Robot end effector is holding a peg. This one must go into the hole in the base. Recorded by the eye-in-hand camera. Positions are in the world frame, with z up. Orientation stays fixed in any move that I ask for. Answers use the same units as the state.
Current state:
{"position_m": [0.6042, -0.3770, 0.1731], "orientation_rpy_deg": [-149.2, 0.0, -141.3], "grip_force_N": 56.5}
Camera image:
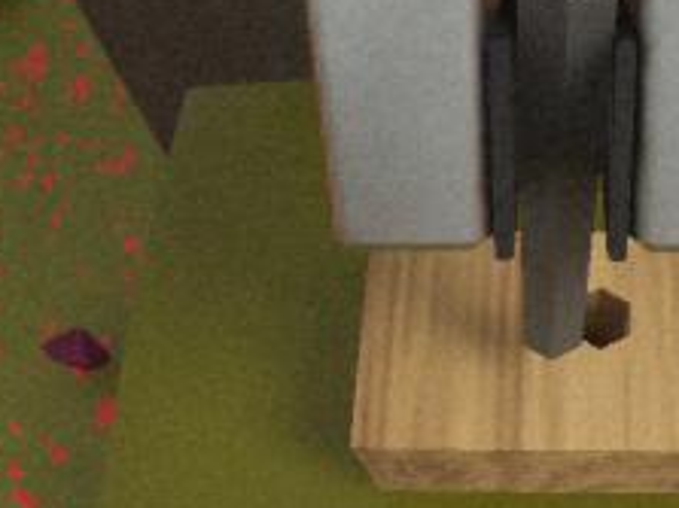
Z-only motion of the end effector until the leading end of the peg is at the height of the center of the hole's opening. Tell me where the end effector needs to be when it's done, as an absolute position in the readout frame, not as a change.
[0.6042, -0.3770, 0.1638]
